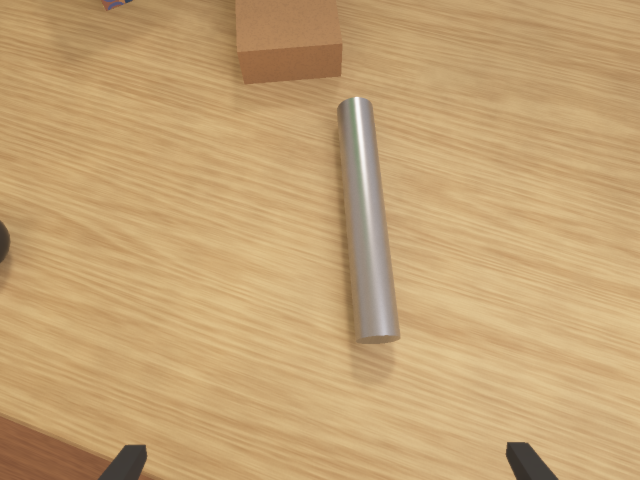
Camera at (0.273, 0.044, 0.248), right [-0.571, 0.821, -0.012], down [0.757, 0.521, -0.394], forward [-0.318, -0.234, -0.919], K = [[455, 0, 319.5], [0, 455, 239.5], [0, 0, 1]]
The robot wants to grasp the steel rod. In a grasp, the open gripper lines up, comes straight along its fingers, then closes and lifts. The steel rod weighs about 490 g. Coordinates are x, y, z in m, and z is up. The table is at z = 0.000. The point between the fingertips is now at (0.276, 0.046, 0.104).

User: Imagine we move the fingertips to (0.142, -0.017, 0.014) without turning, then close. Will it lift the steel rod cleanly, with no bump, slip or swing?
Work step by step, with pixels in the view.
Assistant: Open fingertips: (279, 176) and (454, 174)
Their height above the table: 0.014 m
Way in: clear.
The fingers overlap it by 0.013 m from their tips.
Width at the pads: 0.022 m
Once gripped, the pads press on it about 5° from head-on.
Weight: about 490 g
Center of mass: (365, 211)
The pads can hold that.
Answer: Yes

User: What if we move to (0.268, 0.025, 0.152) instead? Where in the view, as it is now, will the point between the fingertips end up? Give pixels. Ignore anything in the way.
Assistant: (267, 354)

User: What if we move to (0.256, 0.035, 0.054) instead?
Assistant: (331, 383)
